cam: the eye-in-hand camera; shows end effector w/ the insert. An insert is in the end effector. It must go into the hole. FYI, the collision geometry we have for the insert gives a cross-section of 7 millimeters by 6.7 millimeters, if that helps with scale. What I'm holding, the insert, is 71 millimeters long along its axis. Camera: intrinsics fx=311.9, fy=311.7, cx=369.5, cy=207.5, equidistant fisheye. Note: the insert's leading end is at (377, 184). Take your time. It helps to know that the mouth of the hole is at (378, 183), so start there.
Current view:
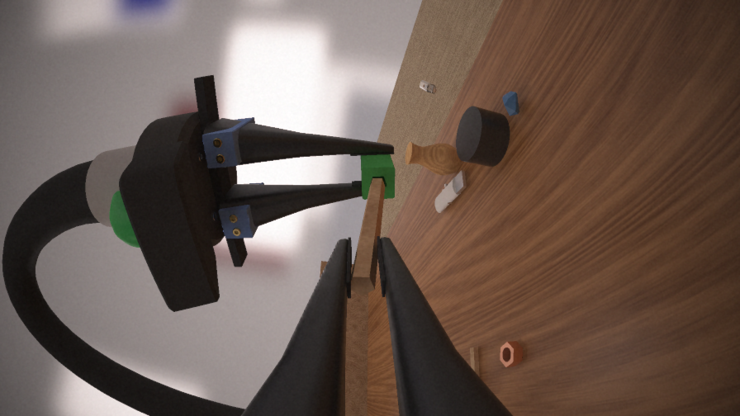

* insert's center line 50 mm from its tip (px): (368, 242)
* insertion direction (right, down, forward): [-0.04, -0.45, 0.89]
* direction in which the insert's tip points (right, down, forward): [0.08, -0.44, 0.89]
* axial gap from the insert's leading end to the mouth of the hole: 0.6 mm
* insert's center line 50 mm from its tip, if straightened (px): (386, 243)
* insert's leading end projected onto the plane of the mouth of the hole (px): (377, 183)
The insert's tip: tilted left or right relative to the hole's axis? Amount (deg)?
right, 7°
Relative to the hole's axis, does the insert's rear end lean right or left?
left
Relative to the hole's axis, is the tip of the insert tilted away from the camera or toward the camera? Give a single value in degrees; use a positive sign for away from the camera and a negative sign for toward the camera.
1
